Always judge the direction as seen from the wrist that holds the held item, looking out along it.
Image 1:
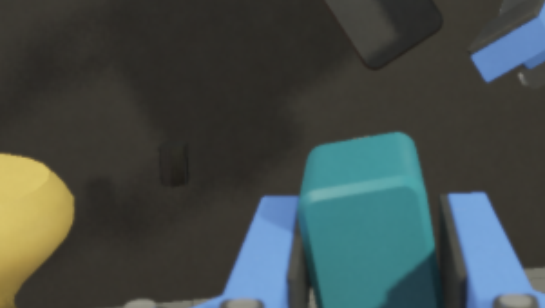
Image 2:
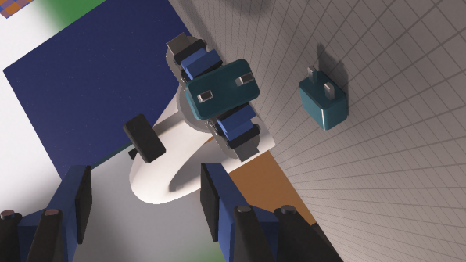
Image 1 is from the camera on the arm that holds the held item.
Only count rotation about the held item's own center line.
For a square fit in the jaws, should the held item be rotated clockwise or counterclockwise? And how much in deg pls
Clockwise, 9°

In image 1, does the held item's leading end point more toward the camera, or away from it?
Away

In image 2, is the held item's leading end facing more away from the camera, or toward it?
Toward

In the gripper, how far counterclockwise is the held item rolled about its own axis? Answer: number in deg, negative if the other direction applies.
+9
